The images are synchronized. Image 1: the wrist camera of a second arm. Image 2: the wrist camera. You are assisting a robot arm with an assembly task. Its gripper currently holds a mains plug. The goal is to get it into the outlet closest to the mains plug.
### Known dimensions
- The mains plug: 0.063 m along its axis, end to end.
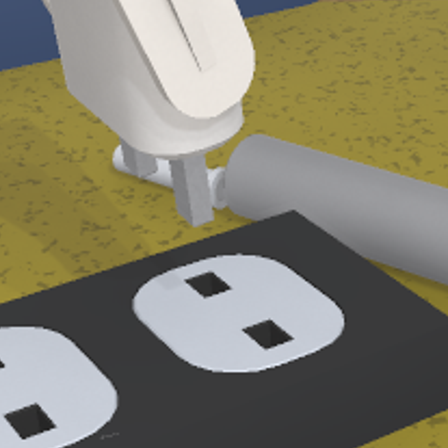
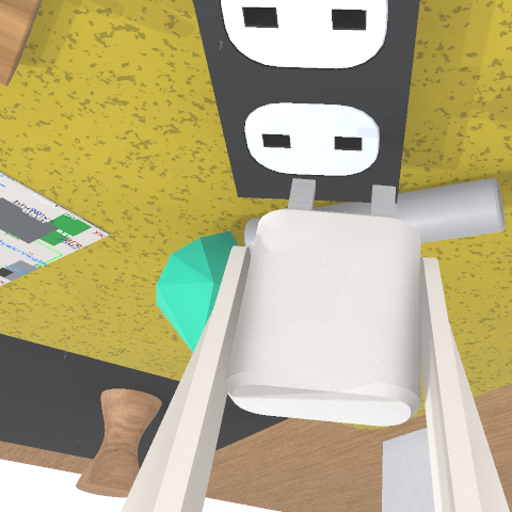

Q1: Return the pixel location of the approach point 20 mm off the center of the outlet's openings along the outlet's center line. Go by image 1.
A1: (230, 211)
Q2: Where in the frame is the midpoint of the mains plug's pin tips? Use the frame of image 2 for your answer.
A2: (344, 185)
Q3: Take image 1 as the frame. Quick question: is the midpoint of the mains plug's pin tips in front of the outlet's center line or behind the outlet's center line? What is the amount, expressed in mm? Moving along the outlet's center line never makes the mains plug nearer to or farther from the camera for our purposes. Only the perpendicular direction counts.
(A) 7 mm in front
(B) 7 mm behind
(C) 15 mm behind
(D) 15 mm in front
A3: B
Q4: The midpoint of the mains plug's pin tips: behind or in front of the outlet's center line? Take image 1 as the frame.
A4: behind
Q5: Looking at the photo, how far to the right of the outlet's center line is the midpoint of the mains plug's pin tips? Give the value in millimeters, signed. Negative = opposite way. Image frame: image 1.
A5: -11
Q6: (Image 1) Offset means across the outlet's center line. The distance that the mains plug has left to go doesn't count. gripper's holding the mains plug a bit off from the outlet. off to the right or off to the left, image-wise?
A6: to the left
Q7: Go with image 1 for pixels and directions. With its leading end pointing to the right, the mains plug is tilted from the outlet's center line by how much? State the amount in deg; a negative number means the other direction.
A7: +3
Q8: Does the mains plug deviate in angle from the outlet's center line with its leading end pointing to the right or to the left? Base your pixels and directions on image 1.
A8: right
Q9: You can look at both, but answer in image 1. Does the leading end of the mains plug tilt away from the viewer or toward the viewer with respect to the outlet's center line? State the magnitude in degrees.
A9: 3° away
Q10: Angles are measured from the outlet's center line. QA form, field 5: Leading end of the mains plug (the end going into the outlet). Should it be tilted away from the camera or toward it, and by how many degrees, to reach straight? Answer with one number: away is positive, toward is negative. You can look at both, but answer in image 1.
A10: -3°
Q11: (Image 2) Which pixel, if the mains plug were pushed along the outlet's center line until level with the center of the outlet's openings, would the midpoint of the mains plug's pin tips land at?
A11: (347, 129)
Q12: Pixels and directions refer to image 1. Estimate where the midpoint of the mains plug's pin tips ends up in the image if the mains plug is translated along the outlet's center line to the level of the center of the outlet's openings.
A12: (178, 295)
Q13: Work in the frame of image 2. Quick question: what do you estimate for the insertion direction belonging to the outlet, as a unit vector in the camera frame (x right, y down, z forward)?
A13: [0.06, -0.81, 0.58]
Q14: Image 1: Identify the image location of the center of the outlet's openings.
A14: (236, 308)
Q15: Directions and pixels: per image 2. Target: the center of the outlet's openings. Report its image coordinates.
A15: (312, 142)
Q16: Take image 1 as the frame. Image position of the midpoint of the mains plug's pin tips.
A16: (167, 193)
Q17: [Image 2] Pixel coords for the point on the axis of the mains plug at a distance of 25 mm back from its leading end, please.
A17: (336, 259)
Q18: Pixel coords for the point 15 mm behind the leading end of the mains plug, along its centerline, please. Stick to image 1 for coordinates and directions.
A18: (155, 117)
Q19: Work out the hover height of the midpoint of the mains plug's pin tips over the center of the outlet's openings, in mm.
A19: 21
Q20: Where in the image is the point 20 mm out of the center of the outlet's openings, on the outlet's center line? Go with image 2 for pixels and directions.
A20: (306, 194)
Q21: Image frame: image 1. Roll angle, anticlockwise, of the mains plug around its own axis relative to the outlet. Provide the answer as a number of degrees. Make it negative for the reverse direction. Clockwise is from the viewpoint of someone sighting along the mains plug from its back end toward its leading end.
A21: -2
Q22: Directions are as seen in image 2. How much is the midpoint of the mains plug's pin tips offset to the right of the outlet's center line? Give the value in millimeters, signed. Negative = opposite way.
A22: +10
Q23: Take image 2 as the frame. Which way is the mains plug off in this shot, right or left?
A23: It's off to the right.
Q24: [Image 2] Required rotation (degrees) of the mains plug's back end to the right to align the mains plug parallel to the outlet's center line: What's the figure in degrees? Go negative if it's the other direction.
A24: +2
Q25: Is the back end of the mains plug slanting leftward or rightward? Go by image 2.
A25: It slants leftward.
